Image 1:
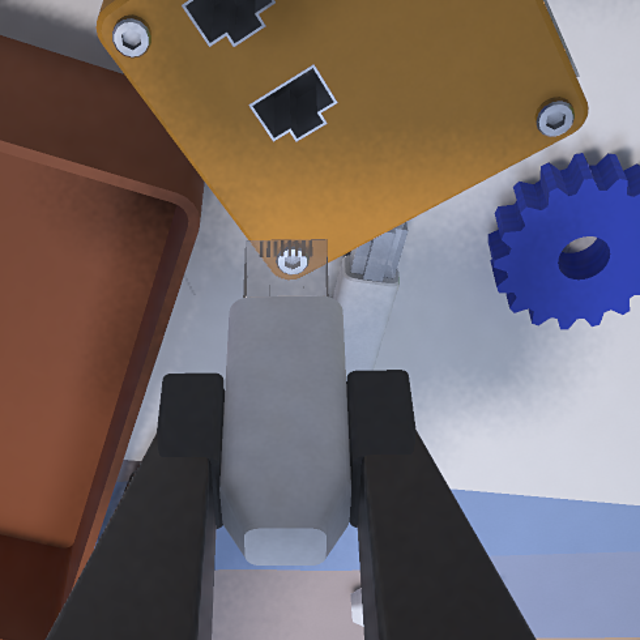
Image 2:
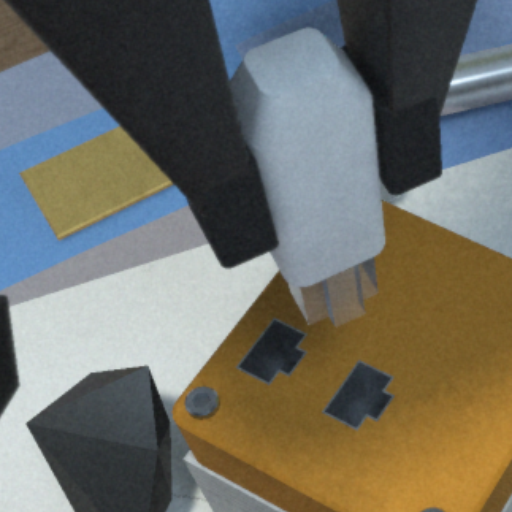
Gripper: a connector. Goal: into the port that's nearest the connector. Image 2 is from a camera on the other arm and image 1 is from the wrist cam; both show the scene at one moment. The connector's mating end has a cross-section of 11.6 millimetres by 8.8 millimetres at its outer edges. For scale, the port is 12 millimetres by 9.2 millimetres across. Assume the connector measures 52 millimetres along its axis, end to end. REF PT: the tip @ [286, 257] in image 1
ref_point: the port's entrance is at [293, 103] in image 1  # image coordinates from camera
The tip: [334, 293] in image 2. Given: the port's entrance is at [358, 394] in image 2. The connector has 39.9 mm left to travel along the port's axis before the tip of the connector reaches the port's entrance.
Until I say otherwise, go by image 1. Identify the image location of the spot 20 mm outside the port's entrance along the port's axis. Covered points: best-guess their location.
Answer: [293, 163]
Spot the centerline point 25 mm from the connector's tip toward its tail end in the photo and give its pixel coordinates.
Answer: [285, 379]
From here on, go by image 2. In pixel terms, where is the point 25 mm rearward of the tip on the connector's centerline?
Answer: [317, 200]
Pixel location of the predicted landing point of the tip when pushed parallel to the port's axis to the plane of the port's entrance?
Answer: [362, 413]
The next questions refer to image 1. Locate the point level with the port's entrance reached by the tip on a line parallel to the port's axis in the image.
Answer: [286, 126]
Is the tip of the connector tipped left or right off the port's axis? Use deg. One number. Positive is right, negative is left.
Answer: 0
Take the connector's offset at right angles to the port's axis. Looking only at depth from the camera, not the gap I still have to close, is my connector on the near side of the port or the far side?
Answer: It's on the far side.
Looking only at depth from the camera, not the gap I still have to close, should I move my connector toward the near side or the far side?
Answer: Toward the near side.
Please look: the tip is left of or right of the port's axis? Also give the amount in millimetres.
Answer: Left, 1.1 mm
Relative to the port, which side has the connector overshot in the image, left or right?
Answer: Left
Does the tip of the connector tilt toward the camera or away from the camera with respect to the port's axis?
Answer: Toward
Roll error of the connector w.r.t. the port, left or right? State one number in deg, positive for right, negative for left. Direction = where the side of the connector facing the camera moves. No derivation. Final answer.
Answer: 31
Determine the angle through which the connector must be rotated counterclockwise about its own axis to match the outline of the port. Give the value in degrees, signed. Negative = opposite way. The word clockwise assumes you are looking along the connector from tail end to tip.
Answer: 31
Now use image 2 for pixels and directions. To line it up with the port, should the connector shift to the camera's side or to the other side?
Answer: the other side
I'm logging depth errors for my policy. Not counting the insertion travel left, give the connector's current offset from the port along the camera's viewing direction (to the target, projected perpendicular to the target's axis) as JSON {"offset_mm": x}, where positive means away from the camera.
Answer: {"offset_mm": -4.1}
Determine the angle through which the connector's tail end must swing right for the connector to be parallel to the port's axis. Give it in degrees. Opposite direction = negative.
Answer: -1
